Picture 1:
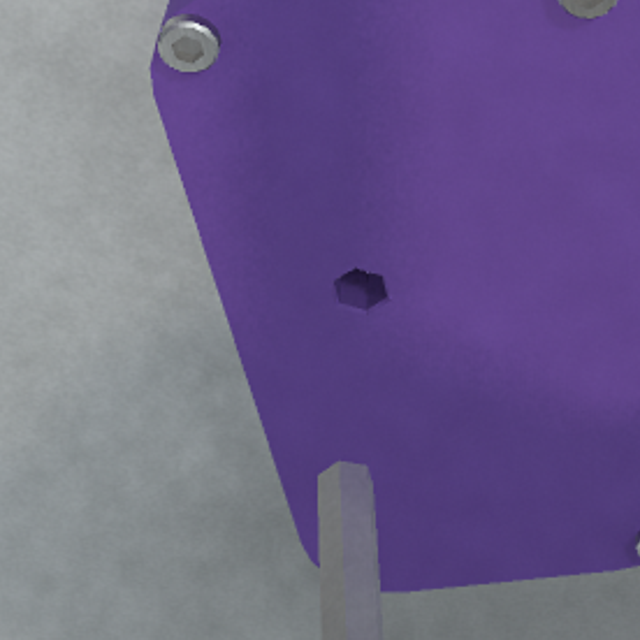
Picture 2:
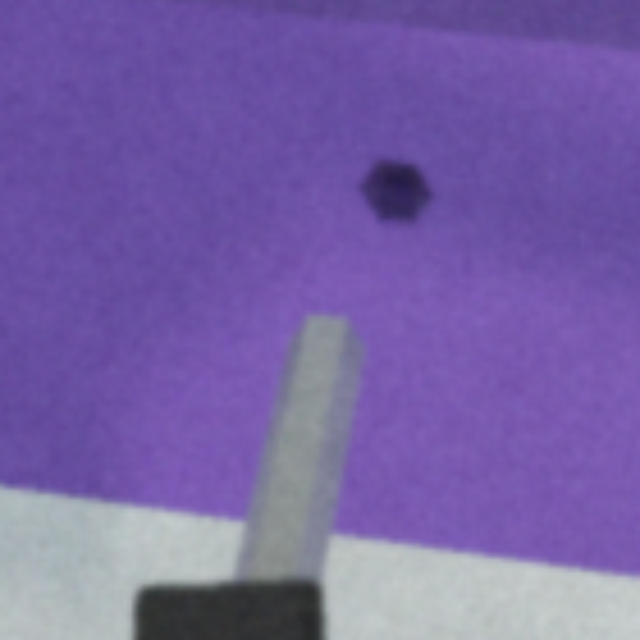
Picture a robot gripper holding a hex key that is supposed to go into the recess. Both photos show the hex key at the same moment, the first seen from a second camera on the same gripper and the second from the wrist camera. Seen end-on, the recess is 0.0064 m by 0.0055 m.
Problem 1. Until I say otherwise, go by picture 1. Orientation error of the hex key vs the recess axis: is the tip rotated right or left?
Left

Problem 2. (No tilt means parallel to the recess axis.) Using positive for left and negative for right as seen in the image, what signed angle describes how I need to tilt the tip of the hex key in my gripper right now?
-5°

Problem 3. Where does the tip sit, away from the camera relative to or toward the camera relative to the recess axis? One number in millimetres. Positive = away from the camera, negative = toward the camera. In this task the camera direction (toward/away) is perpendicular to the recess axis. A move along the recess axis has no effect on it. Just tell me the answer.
2

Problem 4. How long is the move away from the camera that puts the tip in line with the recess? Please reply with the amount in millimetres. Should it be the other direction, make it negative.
-2

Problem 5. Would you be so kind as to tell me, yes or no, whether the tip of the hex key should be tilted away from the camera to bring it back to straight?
No

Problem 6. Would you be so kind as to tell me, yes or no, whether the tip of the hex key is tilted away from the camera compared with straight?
Yes
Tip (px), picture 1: (345, 478)
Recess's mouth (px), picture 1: (360, 292)
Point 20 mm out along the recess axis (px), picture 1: (350, 430)
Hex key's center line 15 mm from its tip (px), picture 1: (351, 607)
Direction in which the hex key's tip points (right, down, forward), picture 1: [-0.09, -0.49, 0.86]
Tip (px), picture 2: (328, 340)
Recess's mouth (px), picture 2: (394, 193)
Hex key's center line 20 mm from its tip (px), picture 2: (285, 541)
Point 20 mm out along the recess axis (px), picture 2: (362, 321)
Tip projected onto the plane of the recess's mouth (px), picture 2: (371, 184)
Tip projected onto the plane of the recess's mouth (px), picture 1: (358, 306)
